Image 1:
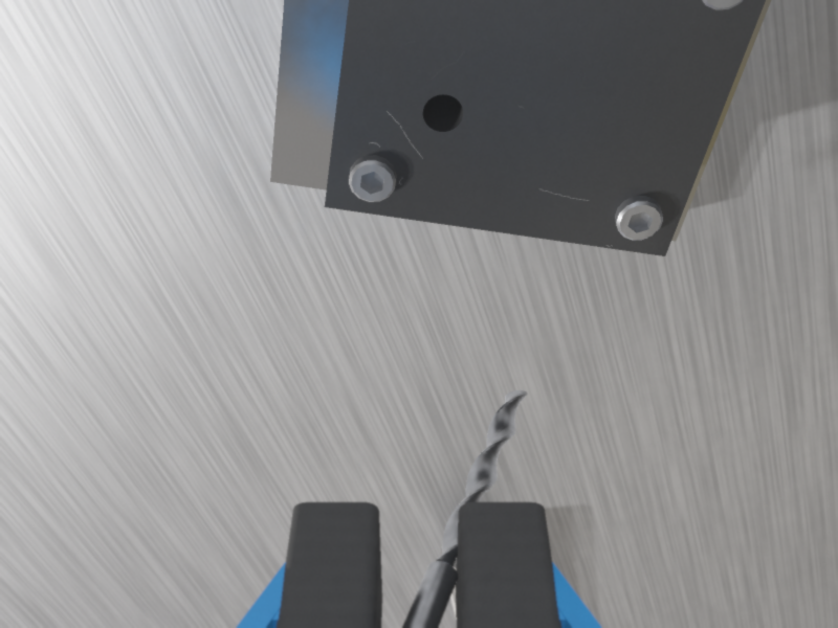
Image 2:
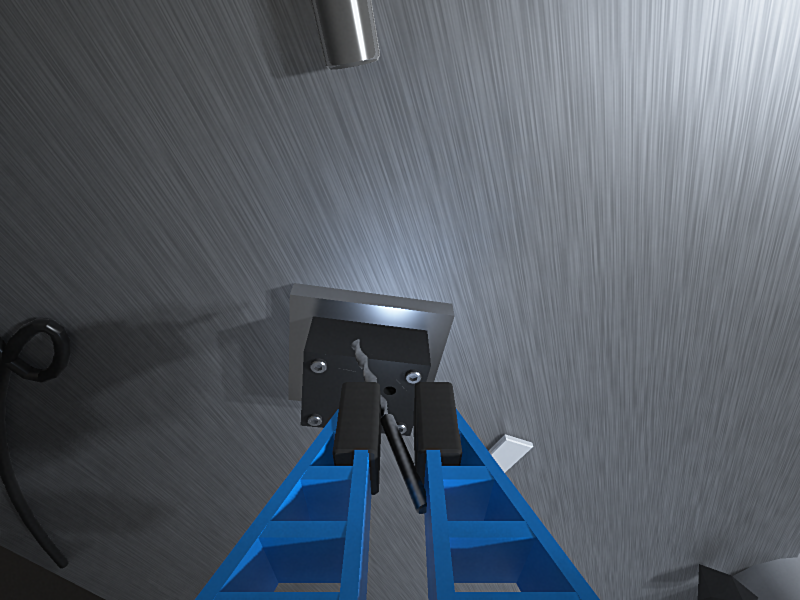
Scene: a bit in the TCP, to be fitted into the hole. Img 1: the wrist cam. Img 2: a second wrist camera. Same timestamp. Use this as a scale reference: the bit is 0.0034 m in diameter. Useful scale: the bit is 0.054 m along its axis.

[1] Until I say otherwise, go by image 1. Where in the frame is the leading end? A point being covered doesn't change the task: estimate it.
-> [516, 395]
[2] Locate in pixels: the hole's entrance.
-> [443, 113]
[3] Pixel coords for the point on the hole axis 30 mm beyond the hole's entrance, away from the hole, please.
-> [447, 252]
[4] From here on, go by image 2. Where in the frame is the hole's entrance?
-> [389, 390]
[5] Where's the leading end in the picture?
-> [355, 342]
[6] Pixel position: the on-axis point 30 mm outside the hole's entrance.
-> [388, 463]
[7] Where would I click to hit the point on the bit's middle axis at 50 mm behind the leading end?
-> [417, 493]
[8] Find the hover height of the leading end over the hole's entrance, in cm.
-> 1.17 cm
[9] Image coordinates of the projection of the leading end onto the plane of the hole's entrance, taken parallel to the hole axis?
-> [358, 318]
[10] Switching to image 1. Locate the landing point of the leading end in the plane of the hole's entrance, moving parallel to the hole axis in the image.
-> [509, 339]
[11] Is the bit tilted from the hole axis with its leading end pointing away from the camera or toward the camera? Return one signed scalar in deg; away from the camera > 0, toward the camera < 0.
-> 2
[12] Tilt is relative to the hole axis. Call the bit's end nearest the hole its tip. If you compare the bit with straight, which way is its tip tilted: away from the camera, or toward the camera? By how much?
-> Away from the camera, 2 degrees
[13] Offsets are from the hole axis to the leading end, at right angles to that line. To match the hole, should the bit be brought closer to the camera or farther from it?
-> Closer
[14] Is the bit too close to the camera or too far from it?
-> Too far
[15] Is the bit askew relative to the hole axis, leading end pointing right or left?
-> Right
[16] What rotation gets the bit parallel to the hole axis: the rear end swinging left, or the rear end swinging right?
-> Right
